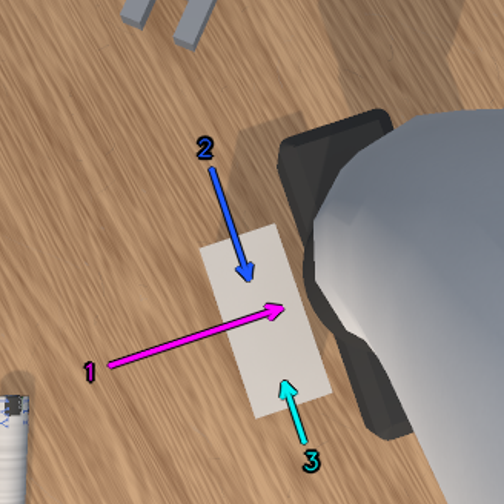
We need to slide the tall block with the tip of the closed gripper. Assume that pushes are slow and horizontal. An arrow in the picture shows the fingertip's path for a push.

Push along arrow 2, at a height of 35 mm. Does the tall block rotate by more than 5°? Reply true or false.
false

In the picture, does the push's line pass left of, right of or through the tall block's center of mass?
Through it

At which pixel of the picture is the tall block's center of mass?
(263, 323)

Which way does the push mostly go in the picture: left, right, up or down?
down

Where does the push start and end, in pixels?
From (211, 169) to (248, 278)
